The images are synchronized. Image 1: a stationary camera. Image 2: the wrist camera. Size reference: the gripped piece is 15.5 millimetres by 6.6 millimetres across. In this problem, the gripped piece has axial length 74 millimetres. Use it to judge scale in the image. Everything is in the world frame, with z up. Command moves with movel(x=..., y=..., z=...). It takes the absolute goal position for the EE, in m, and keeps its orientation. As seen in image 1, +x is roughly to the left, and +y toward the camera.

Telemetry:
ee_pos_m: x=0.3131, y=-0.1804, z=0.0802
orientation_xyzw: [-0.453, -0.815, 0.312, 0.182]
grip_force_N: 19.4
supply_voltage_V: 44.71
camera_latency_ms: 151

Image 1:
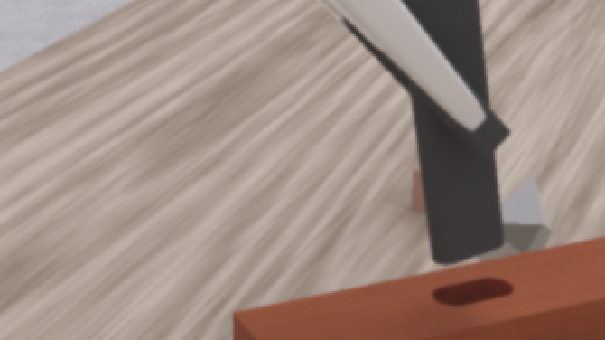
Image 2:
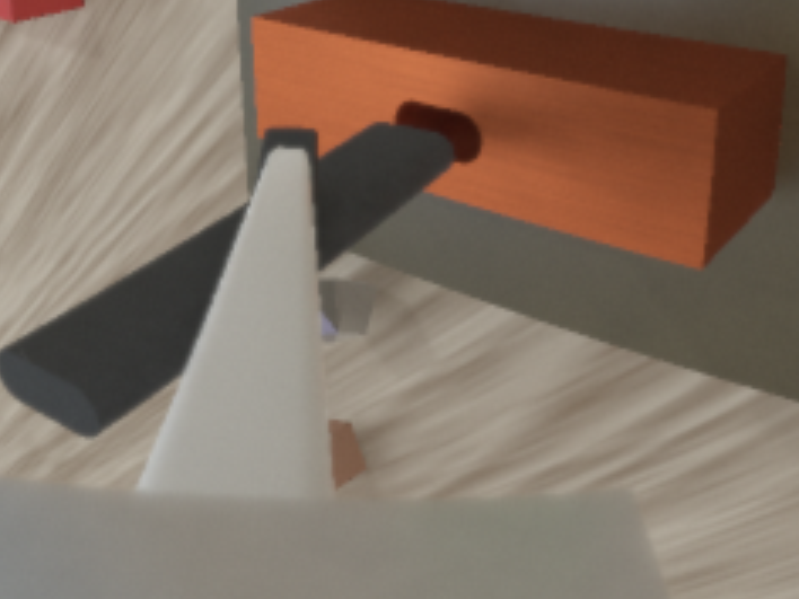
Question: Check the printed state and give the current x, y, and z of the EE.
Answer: x=0.3131, y=-0.1804, z=0.0802

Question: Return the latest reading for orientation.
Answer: [-0.453, -0.815, 0.312, 0.182]
